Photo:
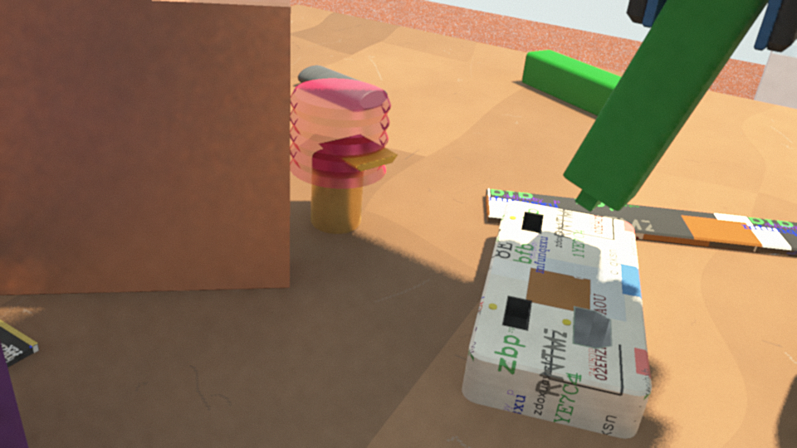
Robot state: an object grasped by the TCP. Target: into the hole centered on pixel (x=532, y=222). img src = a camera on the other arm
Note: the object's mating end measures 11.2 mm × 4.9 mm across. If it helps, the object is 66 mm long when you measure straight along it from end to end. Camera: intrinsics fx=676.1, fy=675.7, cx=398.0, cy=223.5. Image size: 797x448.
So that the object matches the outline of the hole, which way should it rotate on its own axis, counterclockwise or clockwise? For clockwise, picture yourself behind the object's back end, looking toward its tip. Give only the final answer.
counterclockwise
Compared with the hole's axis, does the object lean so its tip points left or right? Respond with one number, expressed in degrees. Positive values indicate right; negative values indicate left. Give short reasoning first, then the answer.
Tip at [589, 201]
50 mm back along its center line: [704, 22]
If it were straight, that would be at [638, 3]
The difference has a component of 69.1 px right
At about 4.74 px/mm, that's 69.1 / 4.74 = 14.6 mm
Its back end leans asin(14.6 / 50) = 17° that way, so its tip points left
Answer: -17
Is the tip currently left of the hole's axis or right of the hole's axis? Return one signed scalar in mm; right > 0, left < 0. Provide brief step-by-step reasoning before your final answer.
Tip at [589, 201], hole at [532, 222]
Gap along the axis ≈ 14.2 mm
Pushed straight in, it lands at [577, 248]
Its miss has a component of 49.7 px right
Scale that way ≈ 3.69 px/mm
Offset = 49.7 / 3.69 = 13.5 mm
Answer: 13.5
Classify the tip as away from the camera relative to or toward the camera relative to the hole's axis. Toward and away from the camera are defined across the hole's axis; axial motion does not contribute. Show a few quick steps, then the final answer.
Tip at [589, 201], hole at [532, 222]
Gap along the axis ≈ 14.2 mm
Pushed straight in, it lands at [577, 248]
Its miss has a component of 15.7 px toward the camera
Scale that way ≈ 1.69 px/mm
Offset = 15.7 / 1.69 = 9.3 mm
Answer: toward
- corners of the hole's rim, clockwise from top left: [525, 211], [543, 214], [540, 233], [521, 229]
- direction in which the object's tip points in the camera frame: [-0.36, 0.77, 0.53]
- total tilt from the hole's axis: 17°
